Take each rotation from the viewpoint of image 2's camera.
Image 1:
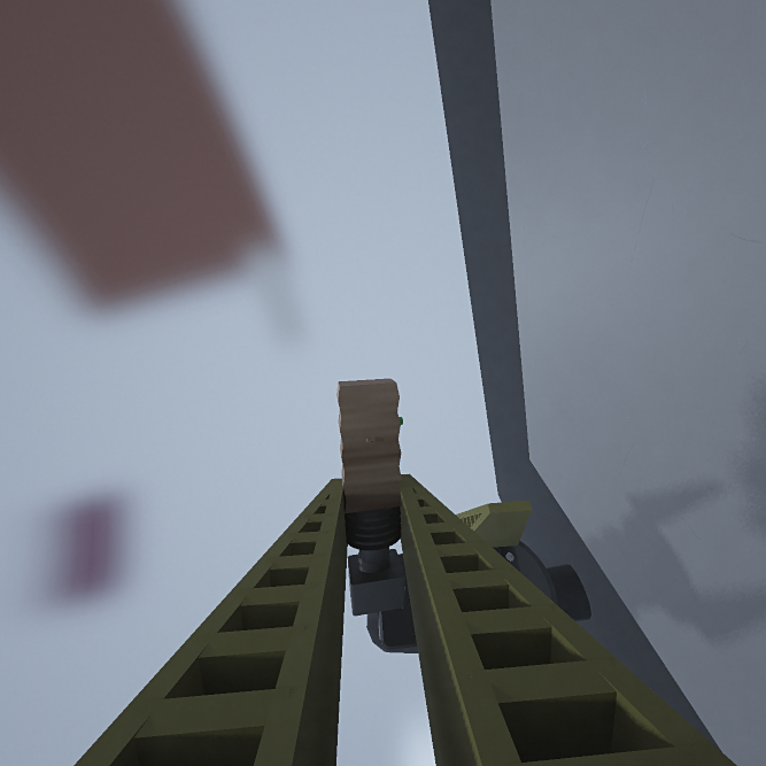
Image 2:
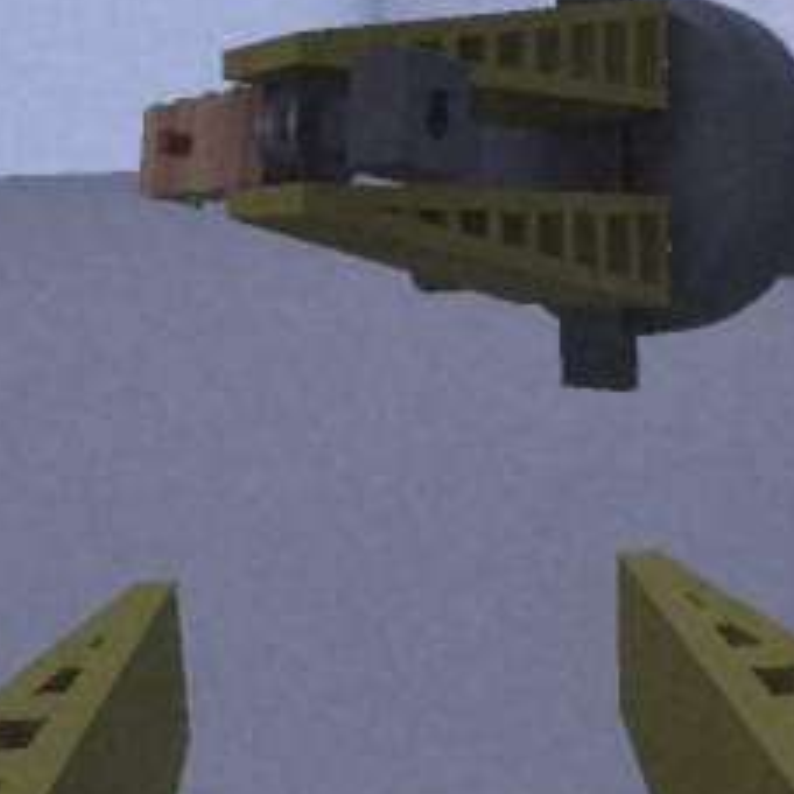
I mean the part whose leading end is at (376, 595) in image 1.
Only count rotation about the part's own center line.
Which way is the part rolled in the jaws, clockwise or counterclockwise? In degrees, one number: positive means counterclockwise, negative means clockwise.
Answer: -7
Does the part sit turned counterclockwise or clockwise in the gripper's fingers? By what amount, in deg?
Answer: clockwise, 7°
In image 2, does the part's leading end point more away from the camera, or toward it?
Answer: toward
